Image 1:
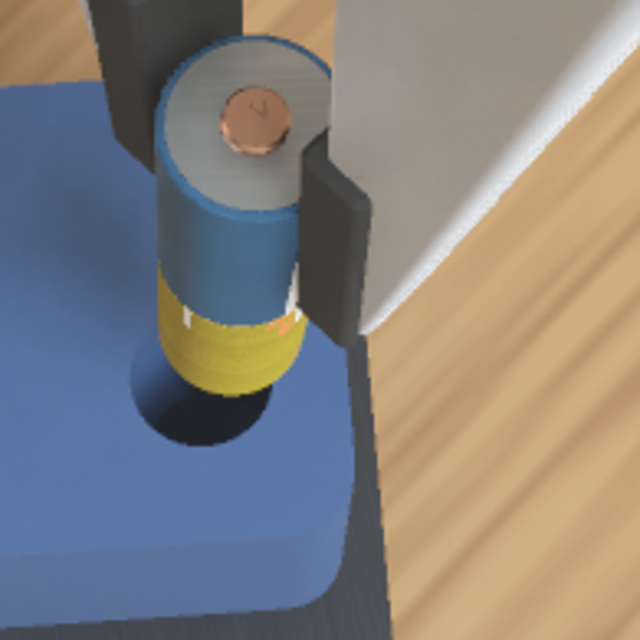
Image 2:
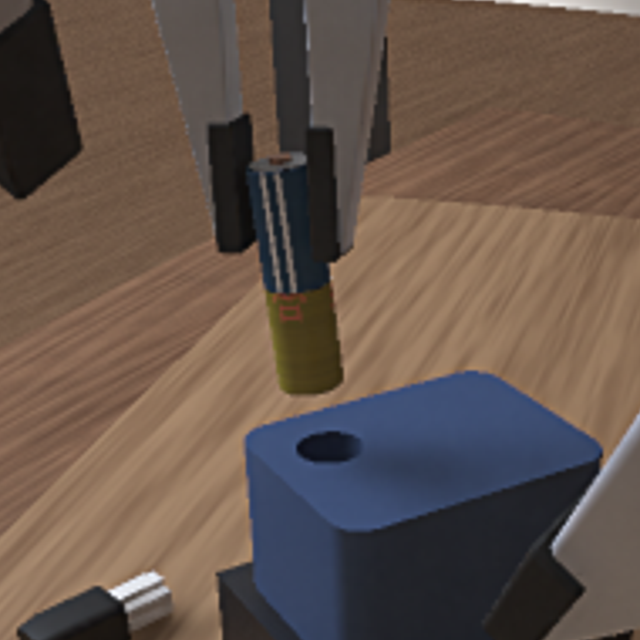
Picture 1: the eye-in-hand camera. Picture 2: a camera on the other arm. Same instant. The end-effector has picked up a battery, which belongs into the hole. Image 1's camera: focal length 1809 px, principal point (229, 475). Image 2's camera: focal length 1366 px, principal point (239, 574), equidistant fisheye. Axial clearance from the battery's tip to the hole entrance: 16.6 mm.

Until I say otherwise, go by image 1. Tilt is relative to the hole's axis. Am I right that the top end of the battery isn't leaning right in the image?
No
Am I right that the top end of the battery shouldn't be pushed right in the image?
Yes
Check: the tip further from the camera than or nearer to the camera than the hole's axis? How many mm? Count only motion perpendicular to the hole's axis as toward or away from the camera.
Nearer, 0.4 mm
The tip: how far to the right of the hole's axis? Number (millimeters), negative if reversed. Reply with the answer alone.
3.5
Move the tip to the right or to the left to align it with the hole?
Left
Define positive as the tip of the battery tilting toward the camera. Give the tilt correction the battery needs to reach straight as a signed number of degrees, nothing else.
4
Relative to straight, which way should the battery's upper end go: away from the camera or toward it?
Its upper end should go away from the camera.
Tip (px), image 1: (230, 325)
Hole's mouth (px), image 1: (201, 377)
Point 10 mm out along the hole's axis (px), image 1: (197, 347)
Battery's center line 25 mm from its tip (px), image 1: (241, 241)
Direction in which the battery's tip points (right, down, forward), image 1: [-0.03, 0.20, 0.98]
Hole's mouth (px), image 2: (329, 447)
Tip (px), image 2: (311, 383)
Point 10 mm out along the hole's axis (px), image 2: (328, 407)
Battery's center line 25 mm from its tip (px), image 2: (296, 275)
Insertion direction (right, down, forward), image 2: [0.07, 0.84, 0.54]
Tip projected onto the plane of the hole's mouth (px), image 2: (315, 450)
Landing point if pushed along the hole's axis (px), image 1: (234, 378)
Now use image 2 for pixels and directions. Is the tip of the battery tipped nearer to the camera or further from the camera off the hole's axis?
Nearer
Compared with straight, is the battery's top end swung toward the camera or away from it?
The top end is swung away from the camera.
